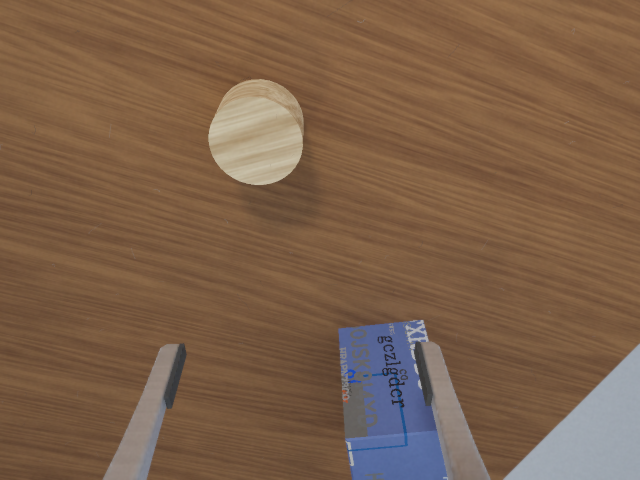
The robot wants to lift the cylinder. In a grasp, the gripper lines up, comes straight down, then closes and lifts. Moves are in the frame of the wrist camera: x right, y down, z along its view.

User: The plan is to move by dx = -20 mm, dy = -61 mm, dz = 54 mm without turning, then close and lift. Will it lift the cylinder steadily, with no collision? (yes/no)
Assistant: no
